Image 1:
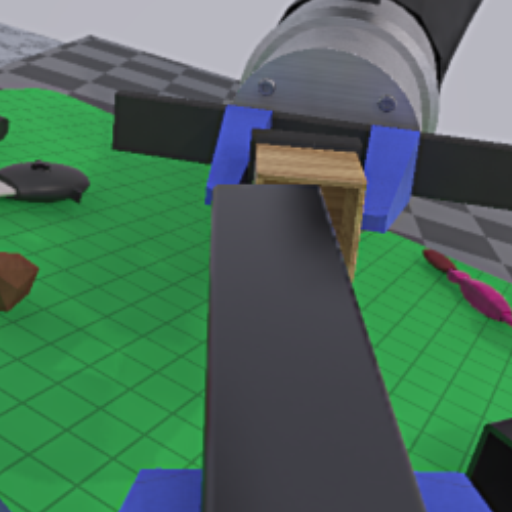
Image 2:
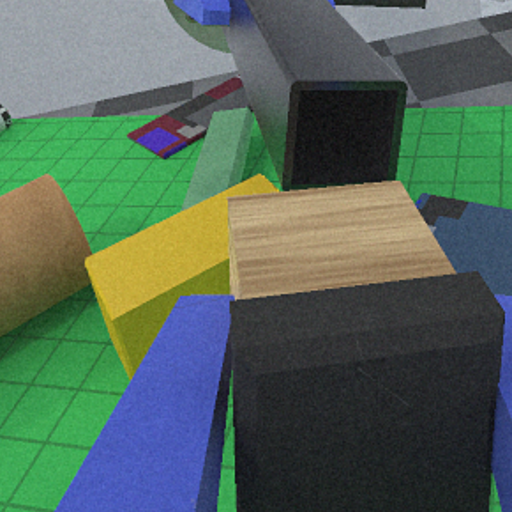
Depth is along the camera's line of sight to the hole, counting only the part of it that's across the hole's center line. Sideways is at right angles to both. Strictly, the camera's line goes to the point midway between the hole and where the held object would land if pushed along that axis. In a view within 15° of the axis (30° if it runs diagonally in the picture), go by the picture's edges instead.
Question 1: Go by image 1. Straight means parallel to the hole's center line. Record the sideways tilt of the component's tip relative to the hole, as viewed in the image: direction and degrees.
Left, 2°
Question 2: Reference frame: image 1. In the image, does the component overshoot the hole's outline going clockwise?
No.
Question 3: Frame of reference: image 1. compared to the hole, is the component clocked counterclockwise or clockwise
counterclockwise
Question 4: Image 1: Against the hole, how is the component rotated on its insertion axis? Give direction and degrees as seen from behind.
Anticlockwise 5°
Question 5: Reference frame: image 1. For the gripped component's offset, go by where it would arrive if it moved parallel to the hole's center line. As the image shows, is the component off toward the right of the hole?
No
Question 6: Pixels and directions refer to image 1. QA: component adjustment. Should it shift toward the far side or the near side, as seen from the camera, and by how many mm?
Far side, 8.8 mm
